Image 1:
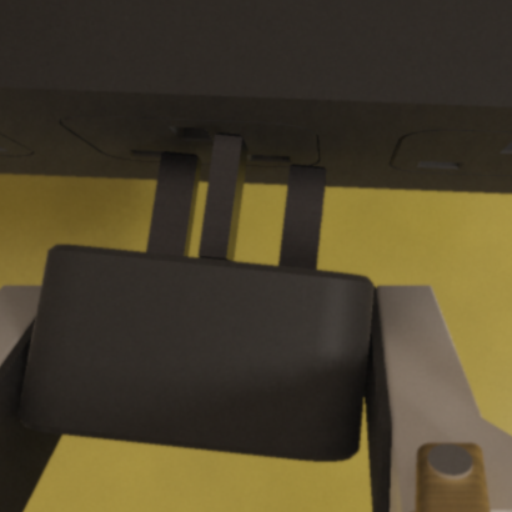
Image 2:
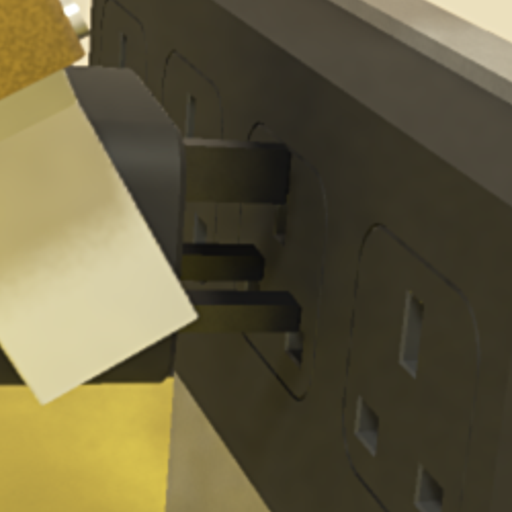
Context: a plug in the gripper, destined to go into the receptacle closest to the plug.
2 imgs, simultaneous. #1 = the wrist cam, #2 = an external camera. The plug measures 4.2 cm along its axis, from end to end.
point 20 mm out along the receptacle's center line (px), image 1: [190, 263]
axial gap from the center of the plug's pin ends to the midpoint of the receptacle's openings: 2.1 mm
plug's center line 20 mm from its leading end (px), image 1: [222, 275]
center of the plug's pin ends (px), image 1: [238, 149]
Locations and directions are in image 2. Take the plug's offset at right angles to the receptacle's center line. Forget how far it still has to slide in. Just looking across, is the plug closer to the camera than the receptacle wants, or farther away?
closer
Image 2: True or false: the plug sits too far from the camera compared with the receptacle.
False
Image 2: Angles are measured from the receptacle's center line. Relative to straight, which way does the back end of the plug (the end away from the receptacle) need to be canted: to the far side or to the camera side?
Camera side
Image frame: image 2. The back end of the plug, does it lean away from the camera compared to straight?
Yes
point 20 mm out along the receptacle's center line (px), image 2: [141, 257]
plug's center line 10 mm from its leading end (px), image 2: [212, 222]
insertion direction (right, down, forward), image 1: [0.04, -0.97, 0.22]
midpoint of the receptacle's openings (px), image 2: [277, 258]
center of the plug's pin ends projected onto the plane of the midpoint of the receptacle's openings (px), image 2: [297, 224]
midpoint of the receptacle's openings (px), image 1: [200, 144]
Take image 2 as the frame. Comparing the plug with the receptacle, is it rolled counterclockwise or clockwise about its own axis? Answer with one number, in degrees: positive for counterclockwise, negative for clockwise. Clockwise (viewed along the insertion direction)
0
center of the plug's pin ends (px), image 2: [283, 224]
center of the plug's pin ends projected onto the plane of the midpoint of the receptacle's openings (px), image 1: [239, 136]
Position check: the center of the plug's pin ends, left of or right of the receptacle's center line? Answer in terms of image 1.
right
